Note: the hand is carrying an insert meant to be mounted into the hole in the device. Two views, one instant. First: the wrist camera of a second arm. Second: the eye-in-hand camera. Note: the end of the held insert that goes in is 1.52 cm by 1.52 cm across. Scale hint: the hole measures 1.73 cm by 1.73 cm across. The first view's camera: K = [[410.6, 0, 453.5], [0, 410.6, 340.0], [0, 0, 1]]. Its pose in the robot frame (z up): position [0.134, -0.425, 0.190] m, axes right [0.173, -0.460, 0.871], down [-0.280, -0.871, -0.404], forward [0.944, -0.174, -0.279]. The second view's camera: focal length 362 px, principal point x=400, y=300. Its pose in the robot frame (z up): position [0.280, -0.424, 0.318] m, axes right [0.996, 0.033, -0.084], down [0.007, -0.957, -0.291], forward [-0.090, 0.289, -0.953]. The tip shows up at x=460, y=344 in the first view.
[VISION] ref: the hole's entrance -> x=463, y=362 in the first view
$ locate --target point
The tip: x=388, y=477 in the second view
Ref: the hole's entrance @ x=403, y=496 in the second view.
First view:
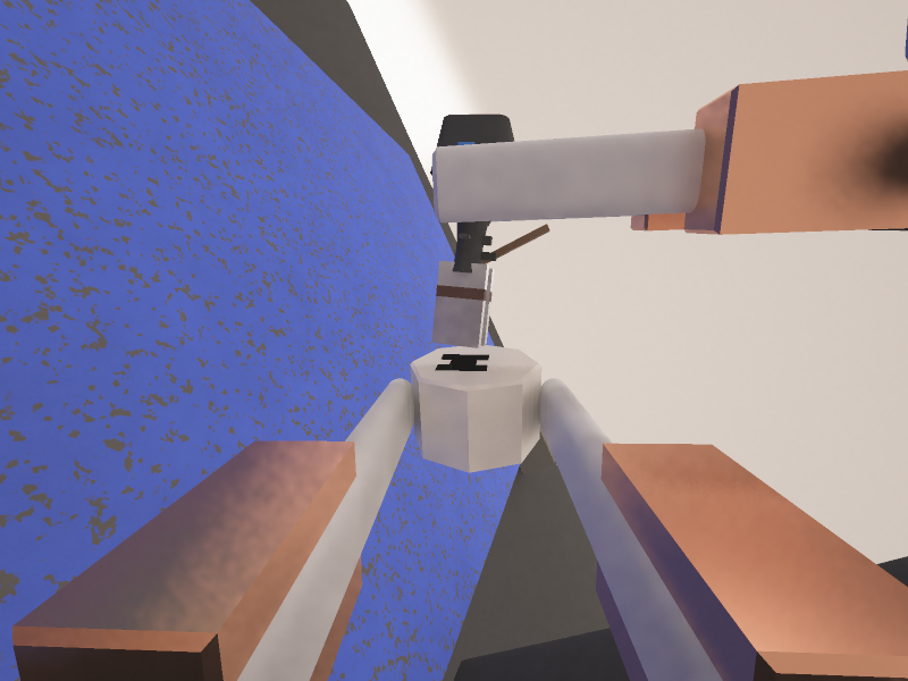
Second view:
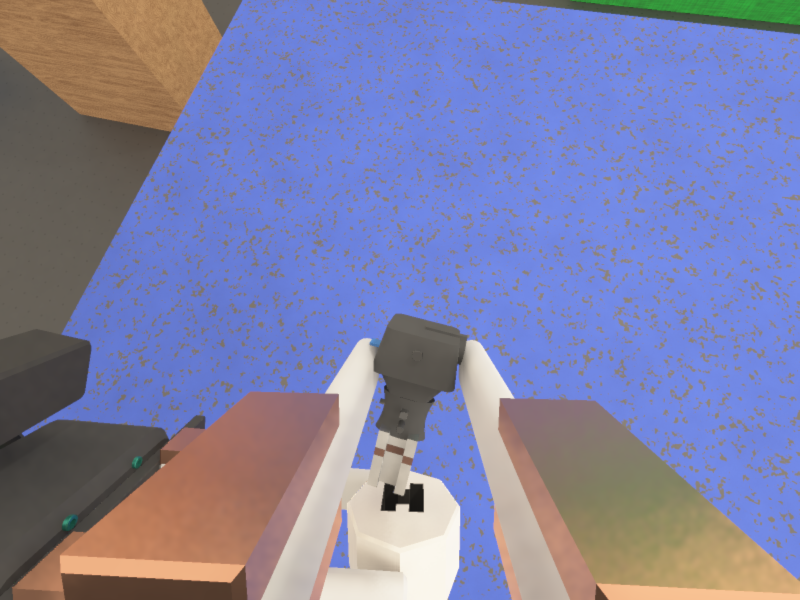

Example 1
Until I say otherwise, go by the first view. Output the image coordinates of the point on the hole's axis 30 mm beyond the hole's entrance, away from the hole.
x=461, y=276
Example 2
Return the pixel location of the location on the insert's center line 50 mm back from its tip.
x=475, y=190
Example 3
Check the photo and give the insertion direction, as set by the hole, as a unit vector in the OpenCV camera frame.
[0.03, 0.96, 0.28]
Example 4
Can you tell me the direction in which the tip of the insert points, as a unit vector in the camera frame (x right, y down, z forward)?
[-0.10, 0.99, 0.08]
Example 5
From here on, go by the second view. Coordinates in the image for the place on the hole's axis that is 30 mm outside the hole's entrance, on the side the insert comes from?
x=402, y=429
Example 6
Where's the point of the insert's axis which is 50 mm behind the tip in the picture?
x=414, y=370
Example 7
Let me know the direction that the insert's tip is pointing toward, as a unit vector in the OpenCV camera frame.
[-0.21, 0.94, 0.27]
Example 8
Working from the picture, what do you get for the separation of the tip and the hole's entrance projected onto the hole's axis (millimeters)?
8.4 mm
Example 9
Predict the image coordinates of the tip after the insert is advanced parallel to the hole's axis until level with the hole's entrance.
x=389, y=495
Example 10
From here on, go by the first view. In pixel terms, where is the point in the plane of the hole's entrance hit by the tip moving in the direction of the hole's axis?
x=460, y=368
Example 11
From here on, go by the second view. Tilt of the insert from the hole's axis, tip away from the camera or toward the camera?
away
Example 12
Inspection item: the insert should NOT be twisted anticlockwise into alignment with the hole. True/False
False
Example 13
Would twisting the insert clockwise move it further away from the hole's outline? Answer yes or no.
Yes
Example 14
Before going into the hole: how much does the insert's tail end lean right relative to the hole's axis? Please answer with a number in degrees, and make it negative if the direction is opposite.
12
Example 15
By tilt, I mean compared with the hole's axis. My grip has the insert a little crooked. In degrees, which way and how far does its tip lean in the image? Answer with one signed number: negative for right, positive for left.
12°
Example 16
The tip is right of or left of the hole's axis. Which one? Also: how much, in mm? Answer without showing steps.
left, 5.9 mm
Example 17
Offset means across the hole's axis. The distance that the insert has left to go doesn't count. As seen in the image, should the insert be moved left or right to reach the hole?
Right
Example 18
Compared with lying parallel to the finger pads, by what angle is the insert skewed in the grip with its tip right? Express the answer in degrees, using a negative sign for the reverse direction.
-12
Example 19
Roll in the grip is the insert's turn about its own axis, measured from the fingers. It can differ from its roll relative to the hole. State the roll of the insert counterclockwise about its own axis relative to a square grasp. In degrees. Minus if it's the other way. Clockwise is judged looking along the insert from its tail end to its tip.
-7
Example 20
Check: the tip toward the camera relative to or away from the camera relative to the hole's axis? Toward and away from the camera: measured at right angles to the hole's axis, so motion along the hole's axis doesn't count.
away
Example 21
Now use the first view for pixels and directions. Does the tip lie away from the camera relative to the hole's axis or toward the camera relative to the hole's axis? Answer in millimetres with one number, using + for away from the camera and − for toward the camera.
-5.9
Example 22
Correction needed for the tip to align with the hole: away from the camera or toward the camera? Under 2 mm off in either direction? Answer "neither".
away
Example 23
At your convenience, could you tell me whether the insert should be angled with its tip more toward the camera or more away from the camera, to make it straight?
Away
